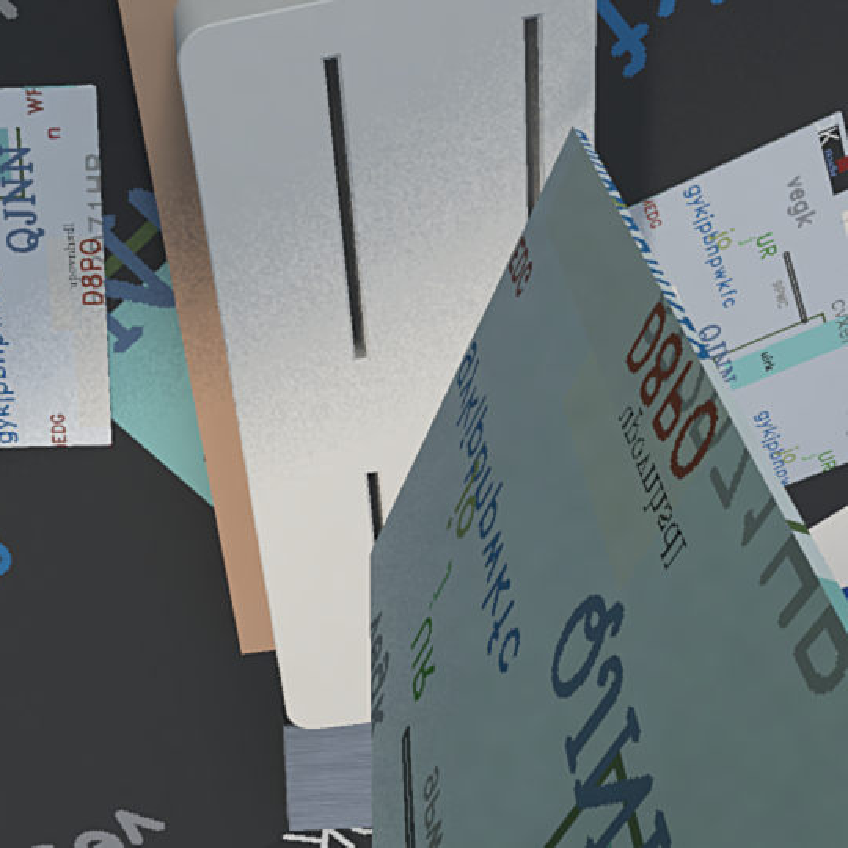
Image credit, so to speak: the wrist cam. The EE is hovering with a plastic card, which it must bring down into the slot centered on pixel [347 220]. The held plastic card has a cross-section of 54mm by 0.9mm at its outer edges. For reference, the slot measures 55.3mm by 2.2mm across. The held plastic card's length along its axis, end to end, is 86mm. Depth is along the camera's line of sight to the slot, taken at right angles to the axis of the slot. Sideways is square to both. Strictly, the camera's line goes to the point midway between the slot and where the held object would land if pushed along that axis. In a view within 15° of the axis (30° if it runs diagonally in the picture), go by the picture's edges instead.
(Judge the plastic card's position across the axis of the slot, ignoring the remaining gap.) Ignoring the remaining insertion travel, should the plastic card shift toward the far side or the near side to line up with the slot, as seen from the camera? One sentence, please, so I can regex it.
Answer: It should shift toward the far side.
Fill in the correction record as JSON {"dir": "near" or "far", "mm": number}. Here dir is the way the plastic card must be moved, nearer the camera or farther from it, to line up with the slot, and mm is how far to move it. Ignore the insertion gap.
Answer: {"dir": "far", "mm": 11}
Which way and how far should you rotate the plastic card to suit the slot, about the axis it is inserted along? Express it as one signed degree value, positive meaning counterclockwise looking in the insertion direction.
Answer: +24.7°
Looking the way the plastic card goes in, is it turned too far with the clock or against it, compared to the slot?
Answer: With it
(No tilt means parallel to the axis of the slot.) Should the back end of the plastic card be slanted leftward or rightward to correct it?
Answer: It should be slanted rightward.
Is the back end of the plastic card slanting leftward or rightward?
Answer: It slants leftward.
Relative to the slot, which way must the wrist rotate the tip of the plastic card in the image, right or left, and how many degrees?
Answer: Left, 8.8 degrees
